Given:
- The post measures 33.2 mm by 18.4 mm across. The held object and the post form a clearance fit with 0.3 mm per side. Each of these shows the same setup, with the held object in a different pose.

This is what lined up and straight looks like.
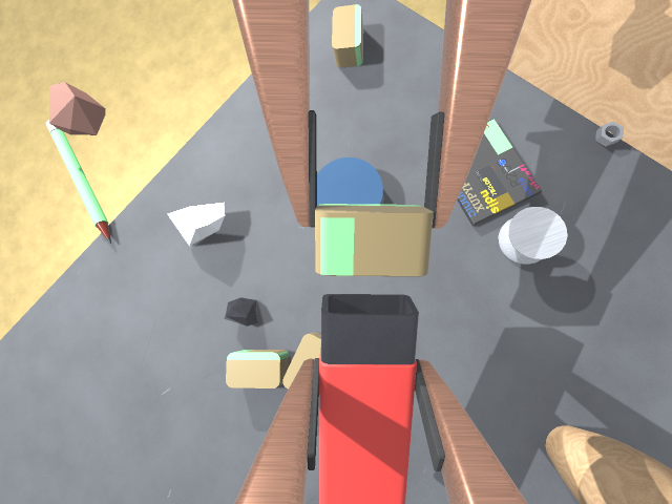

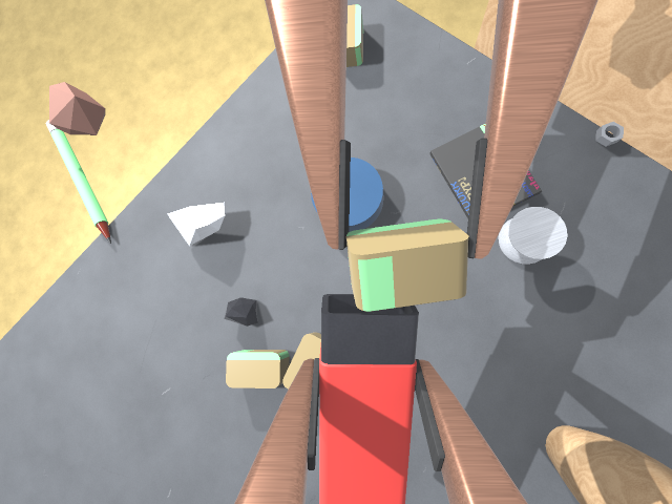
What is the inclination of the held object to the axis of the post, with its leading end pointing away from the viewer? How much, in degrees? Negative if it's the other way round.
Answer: +10

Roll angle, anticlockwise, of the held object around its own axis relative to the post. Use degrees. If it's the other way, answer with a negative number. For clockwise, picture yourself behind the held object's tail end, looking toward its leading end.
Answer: +3

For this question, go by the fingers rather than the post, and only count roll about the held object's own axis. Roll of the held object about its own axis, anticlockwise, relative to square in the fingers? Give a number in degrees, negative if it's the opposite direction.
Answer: +18
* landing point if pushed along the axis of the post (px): (404, 305)

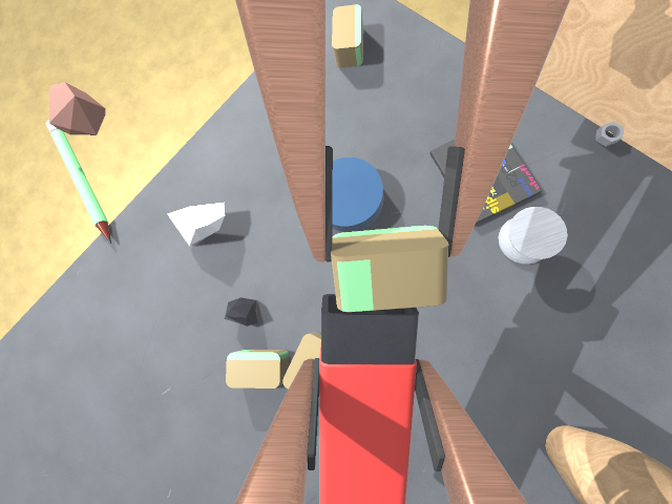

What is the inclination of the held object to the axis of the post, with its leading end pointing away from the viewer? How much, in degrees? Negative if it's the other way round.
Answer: +9

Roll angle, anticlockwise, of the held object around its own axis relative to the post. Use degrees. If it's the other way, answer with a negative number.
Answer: -2

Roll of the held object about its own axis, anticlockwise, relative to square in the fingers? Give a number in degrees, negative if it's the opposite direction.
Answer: -9
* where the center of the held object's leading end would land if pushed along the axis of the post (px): (388, 303)

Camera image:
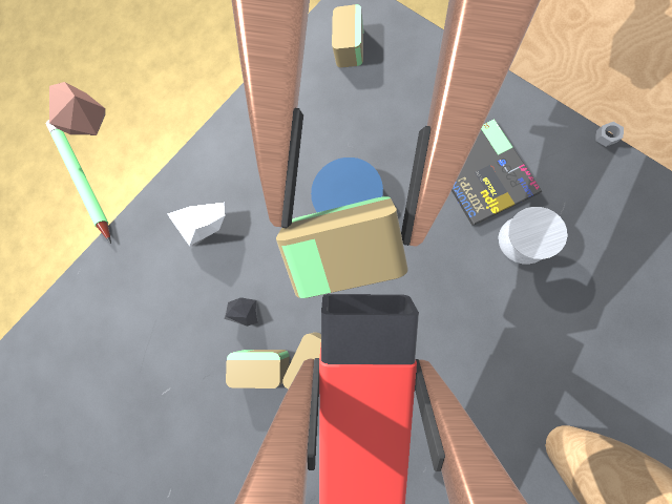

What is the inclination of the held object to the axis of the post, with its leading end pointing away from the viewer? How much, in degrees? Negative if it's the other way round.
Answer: +9

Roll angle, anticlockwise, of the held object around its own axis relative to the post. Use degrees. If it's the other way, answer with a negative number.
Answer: -3

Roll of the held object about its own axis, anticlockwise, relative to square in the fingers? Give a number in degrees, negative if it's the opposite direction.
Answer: +2
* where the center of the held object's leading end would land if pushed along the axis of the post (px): (349, 308)

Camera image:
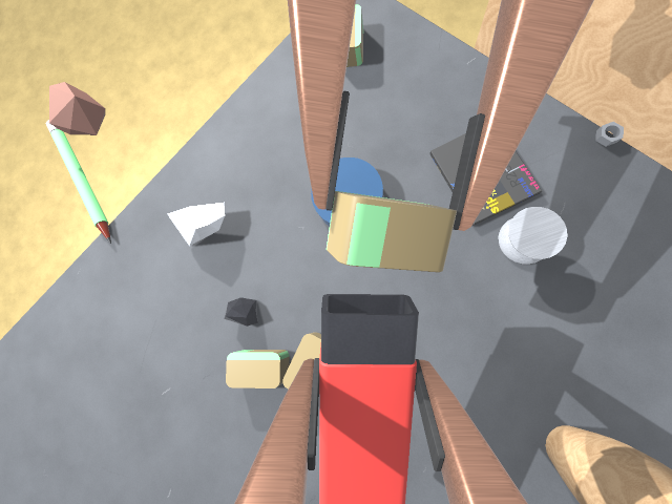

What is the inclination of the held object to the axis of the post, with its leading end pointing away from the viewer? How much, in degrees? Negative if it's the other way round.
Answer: -3

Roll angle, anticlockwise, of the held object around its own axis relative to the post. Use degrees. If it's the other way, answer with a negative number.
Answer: +16

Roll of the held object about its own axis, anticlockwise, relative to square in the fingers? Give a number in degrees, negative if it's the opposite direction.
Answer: +16
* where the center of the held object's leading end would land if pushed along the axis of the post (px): (381, 306)

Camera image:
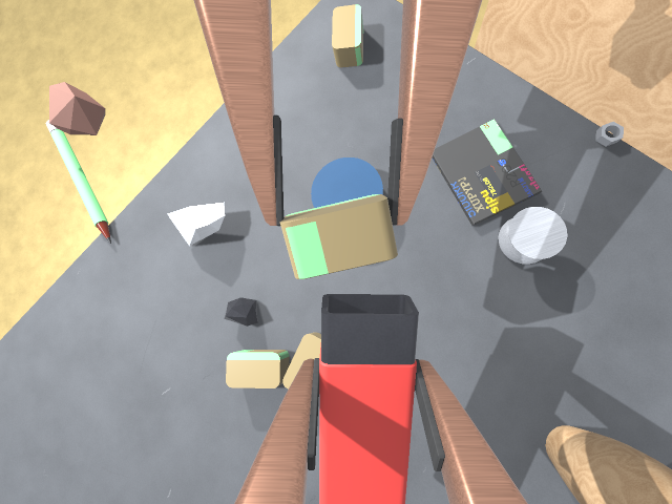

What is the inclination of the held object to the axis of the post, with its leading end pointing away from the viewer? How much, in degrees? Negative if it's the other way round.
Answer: +1

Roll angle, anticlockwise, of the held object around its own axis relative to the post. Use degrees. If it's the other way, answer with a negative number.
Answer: +1

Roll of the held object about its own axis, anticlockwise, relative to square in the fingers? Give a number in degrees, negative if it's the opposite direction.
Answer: -4
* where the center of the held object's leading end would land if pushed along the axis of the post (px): (344, 295)

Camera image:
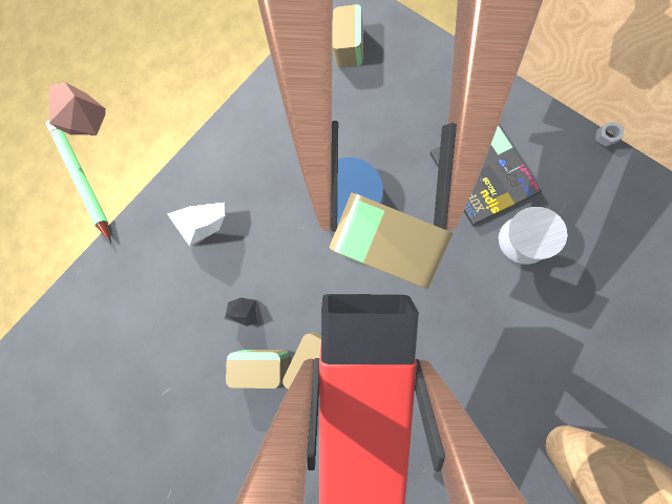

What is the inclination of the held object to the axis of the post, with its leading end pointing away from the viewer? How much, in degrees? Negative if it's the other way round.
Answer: -10

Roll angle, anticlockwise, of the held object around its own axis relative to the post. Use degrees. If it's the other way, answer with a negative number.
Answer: -2

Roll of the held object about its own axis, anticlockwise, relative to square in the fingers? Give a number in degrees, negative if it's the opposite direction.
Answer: -5
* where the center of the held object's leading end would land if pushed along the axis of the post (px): (375, 298)

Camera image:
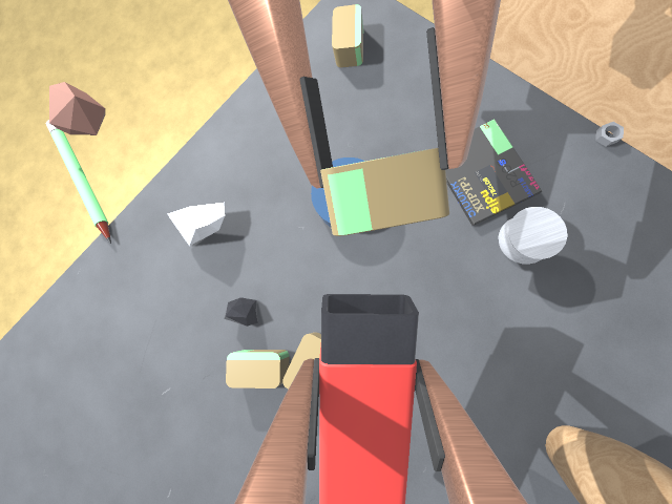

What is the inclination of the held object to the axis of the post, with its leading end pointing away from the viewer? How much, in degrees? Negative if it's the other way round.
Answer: +1

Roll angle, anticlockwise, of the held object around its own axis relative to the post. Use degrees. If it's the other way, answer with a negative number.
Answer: +1

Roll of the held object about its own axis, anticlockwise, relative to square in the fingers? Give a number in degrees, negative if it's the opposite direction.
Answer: +32
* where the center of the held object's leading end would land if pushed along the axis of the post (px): (383, 305)
